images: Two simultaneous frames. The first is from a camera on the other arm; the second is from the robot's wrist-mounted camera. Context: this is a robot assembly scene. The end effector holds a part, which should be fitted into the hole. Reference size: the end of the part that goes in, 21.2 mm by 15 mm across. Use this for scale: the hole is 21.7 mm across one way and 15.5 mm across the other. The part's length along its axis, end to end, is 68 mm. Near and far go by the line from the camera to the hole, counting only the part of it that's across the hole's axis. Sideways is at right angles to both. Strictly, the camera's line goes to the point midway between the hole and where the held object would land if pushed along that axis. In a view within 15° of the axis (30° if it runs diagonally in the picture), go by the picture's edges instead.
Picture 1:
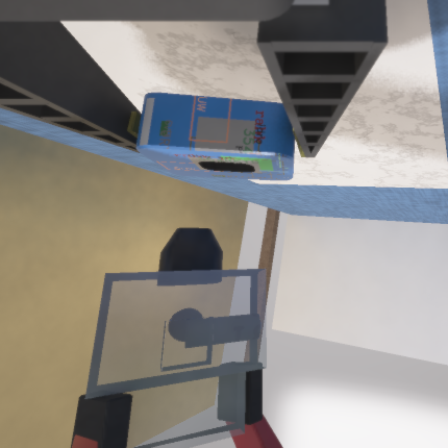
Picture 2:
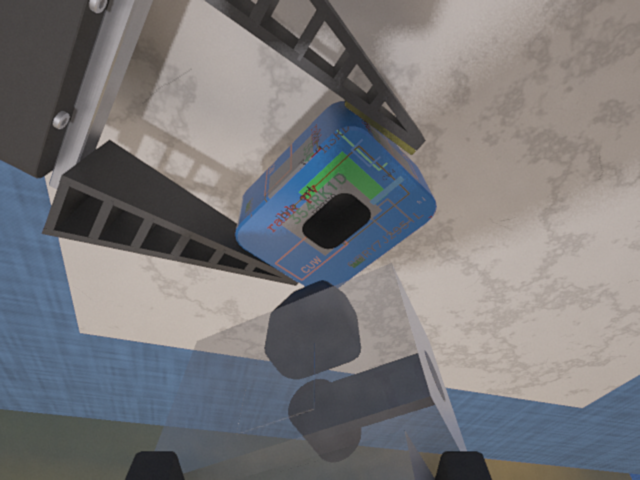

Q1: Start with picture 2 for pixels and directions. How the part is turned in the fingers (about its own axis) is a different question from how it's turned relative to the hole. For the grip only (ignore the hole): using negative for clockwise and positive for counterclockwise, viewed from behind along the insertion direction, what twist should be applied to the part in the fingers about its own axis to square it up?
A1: -27°
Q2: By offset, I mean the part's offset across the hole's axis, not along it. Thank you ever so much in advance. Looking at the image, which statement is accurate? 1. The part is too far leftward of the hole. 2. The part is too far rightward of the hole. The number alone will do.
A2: 1
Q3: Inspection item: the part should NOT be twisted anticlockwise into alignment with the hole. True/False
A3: False
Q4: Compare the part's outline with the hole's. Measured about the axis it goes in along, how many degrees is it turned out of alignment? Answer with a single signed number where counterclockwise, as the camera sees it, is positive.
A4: -19 degrees
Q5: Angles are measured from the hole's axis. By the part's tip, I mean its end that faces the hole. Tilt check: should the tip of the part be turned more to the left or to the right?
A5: left
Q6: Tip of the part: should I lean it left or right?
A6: Left.
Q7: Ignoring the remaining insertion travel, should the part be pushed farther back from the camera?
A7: No.
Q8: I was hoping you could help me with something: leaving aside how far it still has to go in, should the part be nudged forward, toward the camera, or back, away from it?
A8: forward
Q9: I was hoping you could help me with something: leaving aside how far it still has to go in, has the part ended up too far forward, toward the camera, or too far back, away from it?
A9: back
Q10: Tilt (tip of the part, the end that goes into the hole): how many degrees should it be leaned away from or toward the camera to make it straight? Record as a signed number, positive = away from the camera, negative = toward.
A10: -10°
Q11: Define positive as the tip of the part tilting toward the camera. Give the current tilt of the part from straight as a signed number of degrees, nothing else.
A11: -10
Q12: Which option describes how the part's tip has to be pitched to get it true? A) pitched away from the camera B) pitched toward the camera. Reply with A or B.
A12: B
